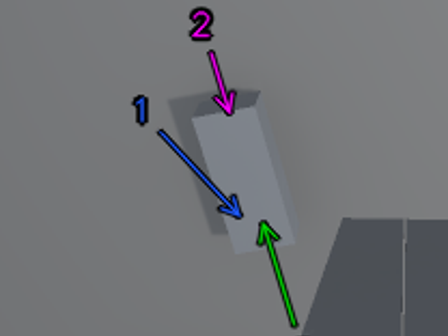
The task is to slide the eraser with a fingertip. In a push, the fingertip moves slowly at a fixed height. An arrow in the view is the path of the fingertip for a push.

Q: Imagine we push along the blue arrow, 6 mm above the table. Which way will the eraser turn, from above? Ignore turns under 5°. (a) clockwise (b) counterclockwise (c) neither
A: b
